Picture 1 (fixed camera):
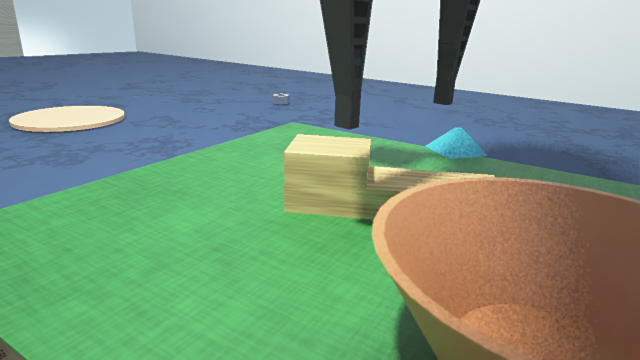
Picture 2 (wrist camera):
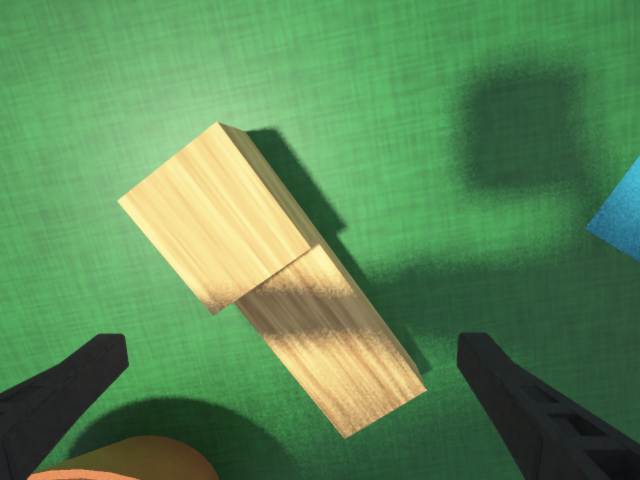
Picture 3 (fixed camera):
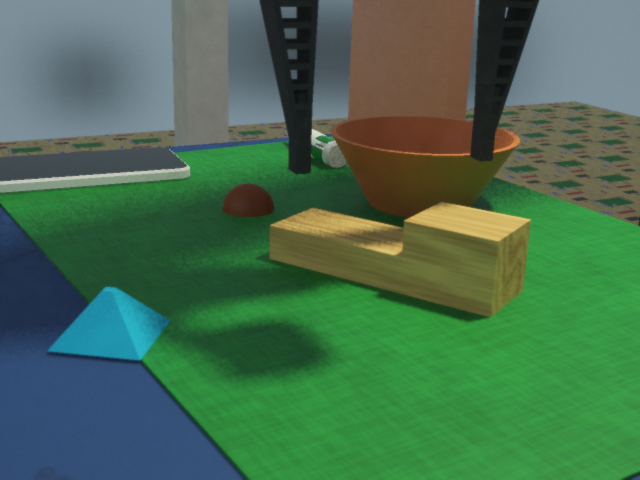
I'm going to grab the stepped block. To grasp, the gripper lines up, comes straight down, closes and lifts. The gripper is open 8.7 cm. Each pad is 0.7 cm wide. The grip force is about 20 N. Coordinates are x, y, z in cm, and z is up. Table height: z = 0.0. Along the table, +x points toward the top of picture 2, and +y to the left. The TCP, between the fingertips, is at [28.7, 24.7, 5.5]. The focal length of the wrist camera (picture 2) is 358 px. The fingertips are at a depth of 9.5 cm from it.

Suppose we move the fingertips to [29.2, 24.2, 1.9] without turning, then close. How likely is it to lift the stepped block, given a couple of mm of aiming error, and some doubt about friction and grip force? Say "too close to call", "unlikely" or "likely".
unlikely

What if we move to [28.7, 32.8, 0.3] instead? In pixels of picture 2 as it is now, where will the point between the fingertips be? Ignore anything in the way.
[106, 281]

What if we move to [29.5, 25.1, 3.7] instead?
[283, 293]

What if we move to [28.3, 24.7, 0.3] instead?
[303, 291]

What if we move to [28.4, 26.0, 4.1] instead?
[254, 335]

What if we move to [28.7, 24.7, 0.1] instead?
[303, 280]

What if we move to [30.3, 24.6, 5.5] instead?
[292, 291]

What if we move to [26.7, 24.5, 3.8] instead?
[304, 377]
